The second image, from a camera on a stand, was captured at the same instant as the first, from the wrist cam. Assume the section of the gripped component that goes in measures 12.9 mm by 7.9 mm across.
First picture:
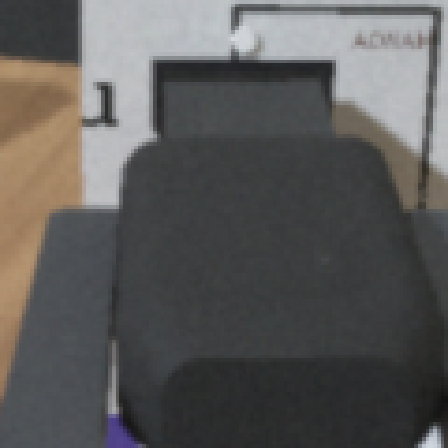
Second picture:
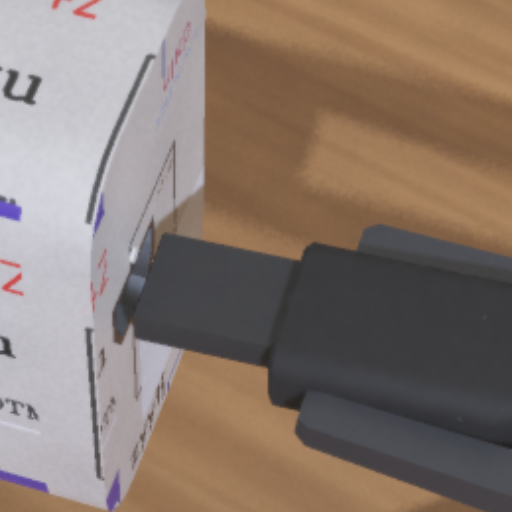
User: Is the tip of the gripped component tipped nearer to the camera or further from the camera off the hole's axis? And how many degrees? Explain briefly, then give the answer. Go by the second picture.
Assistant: If it were straight, the gripped component would be seen about 79° from end-on
It's seen about 77° from end-on
Its rear end leans 79 - 77 = 2° nearer to the camera, so its tip points further from the camera
Final answer: 2° further

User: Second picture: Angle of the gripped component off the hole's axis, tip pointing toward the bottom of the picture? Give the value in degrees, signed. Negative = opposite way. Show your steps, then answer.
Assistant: Tip at (149, 292)
30 mm back along its center line: (388, 344)
If it were straight, that would be at (385, 355)
The difference has a component of 12.1 px toward the top of the picture
At about 8.37 px/mm, that's 12.1 / 8.37 = 1.4 mm
Its rear end leans asin(1.4 / 30) = 3° that way, so its tip points toward the bottom of the picture
Final answer: 3
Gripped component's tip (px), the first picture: (241, 125)
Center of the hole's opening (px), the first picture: (241, 116)
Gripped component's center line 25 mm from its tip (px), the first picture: (259, 243)
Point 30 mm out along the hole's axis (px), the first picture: (250, 275)
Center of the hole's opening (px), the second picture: (134, 287)
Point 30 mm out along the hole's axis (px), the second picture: (370, 351)
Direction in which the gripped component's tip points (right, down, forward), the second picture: [-0.96, -0.22, 0.20]
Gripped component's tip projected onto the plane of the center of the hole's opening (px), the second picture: (133, 288)
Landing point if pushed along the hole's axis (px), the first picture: (241, 116)

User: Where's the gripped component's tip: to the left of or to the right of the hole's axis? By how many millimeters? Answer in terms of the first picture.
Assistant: 0.0 mm

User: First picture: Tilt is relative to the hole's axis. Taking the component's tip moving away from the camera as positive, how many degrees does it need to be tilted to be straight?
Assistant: -2°
